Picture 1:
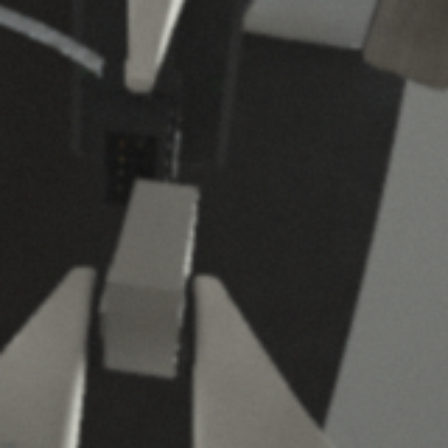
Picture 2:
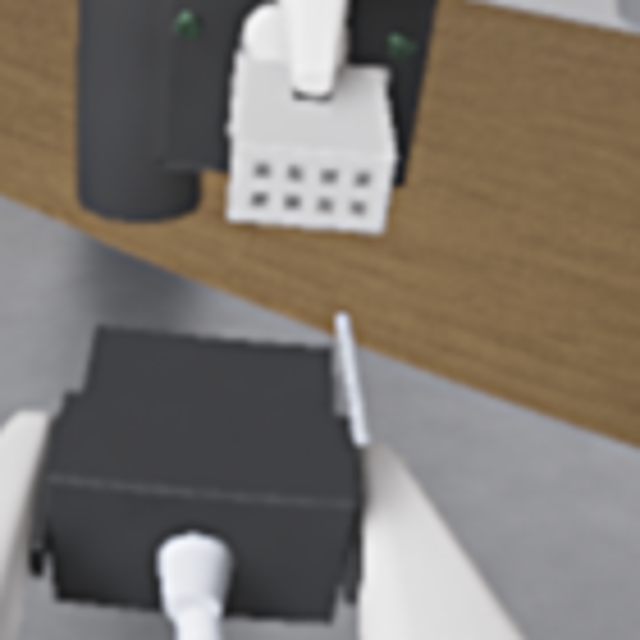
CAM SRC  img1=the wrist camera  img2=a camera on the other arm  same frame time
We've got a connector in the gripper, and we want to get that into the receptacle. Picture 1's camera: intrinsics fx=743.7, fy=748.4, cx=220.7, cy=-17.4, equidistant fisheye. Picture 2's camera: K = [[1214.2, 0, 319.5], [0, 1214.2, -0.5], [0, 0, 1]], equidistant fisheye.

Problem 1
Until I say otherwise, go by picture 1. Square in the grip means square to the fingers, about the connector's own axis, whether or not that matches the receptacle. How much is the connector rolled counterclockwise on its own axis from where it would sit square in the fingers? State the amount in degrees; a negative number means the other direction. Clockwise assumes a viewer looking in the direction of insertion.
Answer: 0.0
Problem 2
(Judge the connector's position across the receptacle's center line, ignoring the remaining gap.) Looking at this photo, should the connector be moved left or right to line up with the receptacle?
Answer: It should be moved left.
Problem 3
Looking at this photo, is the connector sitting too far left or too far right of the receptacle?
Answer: It's sitting too far right.
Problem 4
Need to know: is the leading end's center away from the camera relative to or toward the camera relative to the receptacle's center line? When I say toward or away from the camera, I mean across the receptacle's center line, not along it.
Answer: Toward
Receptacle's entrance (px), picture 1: (129, 171)
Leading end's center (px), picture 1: (164, 224)
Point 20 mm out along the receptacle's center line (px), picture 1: (119, 229)
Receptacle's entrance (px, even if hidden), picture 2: (209, 392)
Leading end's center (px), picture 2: (310, 189)
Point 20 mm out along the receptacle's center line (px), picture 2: (219, 281)
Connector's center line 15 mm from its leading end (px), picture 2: (309, 136)
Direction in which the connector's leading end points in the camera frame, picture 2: [0.02, 0.35, -0.94]
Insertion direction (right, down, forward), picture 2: [0.02, 0.42, -0.91]
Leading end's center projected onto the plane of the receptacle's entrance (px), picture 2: (313, 339)
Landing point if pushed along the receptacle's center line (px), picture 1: (172, 136)
